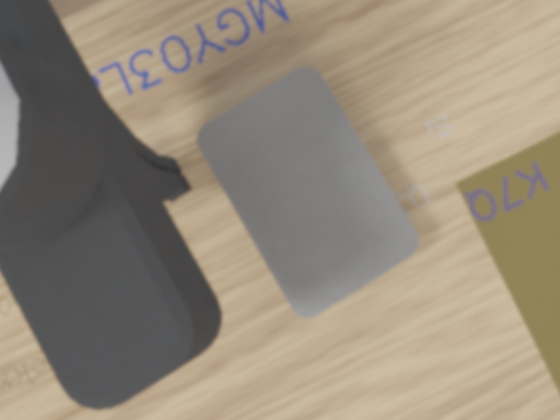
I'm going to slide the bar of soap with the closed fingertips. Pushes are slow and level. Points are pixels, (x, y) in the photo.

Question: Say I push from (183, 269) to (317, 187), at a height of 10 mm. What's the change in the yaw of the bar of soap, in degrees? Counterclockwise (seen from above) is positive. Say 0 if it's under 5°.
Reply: 0
